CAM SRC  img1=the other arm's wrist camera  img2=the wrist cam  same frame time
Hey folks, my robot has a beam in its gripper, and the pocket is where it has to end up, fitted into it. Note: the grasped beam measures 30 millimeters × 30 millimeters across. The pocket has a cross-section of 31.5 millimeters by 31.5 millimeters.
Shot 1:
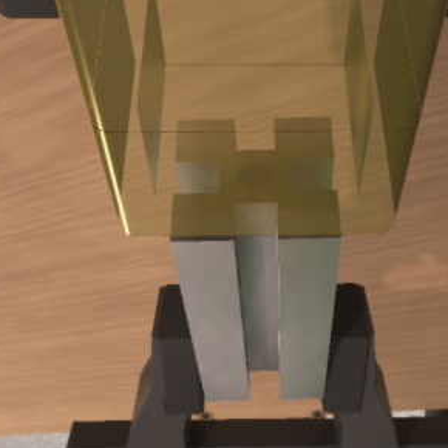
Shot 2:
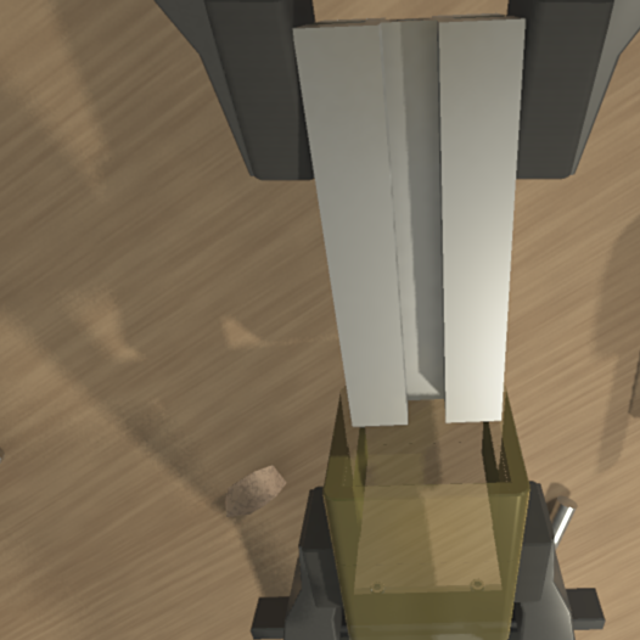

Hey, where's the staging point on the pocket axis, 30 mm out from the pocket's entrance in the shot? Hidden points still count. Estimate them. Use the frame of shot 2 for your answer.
(422, 313)
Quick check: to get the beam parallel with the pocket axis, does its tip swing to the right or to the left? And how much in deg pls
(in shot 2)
1.3 degrees left
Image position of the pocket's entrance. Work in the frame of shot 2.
(424, 431)
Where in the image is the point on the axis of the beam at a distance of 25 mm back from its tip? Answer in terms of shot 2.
(420, 274)
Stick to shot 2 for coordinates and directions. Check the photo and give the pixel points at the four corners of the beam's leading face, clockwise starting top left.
(362, 351), (485, 346), (501, 420), (352, 426)
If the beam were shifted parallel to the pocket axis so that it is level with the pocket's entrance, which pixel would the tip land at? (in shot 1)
(254, 125)
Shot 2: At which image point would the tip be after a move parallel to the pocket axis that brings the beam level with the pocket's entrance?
(426, 425)
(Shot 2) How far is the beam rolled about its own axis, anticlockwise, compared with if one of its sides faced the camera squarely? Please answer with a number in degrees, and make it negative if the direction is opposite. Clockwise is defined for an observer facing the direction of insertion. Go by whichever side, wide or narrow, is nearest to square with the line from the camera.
-0.2
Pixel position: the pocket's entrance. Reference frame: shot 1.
(256, 136)
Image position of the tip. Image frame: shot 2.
(425, 382)
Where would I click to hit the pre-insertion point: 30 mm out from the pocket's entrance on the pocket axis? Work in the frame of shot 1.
(257, 247)
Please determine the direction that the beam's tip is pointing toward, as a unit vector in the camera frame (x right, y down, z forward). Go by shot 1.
[-0.01, -0.49, -0.87]
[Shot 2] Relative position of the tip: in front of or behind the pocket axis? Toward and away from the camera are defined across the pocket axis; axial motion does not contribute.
Behind
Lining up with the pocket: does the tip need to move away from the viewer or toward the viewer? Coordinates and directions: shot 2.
Toward
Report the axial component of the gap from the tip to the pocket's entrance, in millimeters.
12.0
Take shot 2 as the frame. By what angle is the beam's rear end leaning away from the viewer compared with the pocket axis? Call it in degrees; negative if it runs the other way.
0.0
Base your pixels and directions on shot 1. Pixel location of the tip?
(254, 175)
